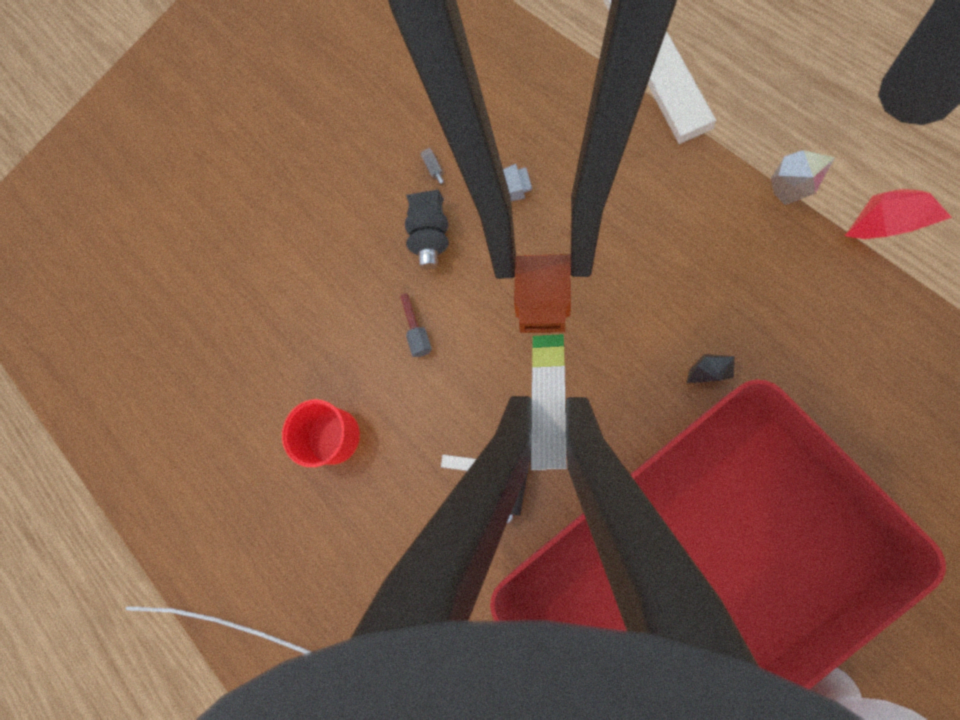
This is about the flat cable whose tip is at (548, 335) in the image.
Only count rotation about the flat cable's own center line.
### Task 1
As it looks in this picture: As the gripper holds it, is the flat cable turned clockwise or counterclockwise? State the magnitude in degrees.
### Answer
6 degrees counterclockwise
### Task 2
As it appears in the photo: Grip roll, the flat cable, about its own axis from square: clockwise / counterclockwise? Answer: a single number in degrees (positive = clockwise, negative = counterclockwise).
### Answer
-6
